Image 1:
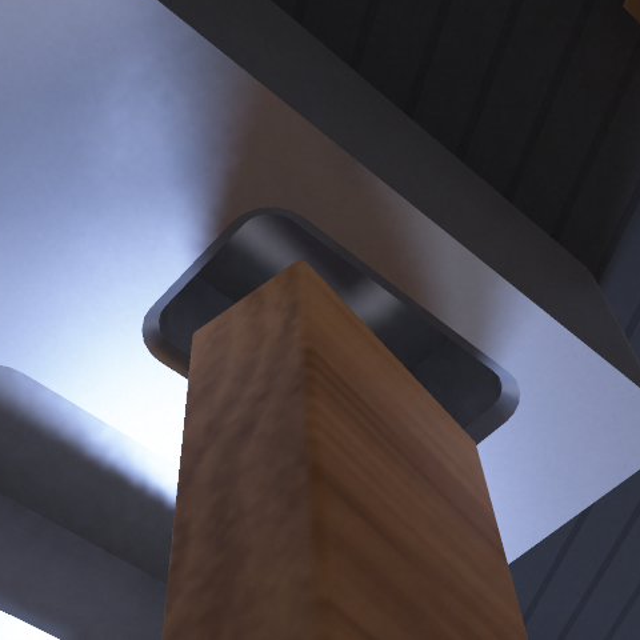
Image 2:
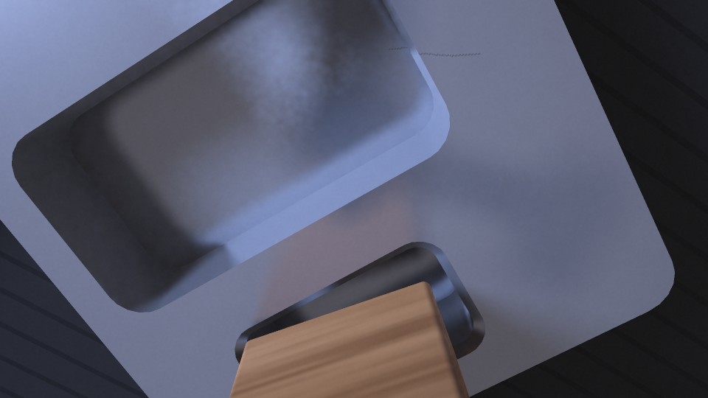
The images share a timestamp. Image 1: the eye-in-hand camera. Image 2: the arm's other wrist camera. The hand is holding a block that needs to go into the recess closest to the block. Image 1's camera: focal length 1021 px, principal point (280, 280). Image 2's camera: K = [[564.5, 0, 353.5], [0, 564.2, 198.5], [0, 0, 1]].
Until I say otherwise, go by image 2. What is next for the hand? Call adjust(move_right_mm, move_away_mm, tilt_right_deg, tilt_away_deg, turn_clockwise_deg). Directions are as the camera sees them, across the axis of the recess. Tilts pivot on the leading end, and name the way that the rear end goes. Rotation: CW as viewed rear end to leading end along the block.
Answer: adjust(1.8, 0.3, -1, 0, -10)
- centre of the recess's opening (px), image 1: (336, 367)
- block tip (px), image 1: (339, 394)
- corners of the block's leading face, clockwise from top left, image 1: (187, 336), (302, 256), (480, 447), (371, 510)
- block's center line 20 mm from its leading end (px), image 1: (350, 504)
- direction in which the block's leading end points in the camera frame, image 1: [-0.01, -0.53, 0.85]
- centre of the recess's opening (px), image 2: (359, 341)
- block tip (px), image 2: (350, 349)
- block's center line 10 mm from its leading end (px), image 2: (350, 379)
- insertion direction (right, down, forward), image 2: [0.00, -0.31, 0.95]
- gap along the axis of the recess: 3.4 mm
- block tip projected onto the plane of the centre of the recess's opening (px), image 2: (350, 340)
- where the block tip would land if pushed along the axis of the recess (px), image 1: (337, 377)
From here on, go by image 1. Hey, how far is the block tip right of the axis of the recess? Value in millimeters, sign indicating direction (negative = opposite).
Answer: 0.1
